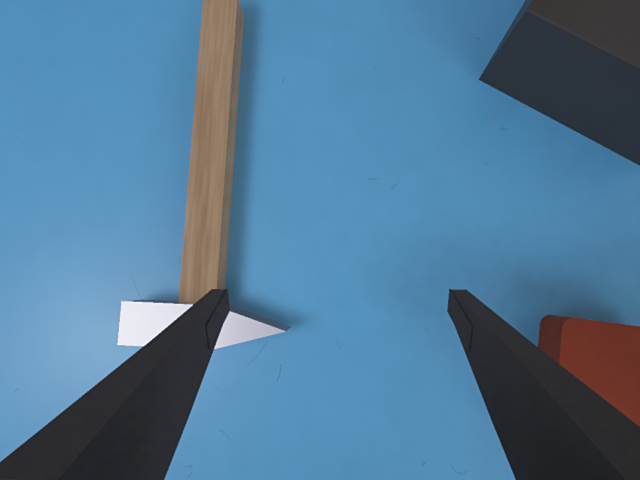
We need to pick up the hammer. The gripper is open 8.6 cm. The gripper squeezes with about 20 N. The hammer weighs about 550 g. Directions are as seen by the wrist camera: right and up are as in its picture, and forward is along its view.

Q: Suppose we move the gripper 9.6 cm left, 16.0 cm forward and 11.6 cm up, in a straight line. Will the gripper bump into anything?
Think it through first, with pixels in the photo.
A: Path of the gripper's tip: (337, 300) to (205, 122)
Height above the table: 12.3 cm to -2.0 cm
After 18.7 cm, a finger hits the table at (157, 144).
Answer: Yes.

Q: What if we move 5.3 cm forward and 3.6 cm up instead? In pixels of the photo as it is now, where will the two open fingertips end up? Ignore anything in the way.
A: (251, 216) and (415, 215)

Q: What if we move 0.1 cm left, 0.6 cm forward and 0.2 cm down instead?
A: (229, 302) and (440, 303)

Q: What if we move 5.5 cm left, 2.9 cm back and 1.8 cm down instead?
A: (41, 369) and (304, 371)

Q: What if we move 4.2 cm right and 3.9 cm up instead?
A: (335, 203) and (557, 201)

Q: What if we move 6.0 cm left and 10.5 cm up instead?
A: (77, 35) and (293, 29)

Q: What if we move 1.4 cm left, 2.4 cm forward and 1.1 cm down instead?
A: (210, 315) and (400, 316)

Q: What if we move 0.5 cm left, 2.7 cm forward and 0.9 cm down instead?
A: (230, 310) and (418, 310)

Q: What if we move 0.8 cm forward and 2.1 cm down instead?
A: (233, 347) and (441, 349)
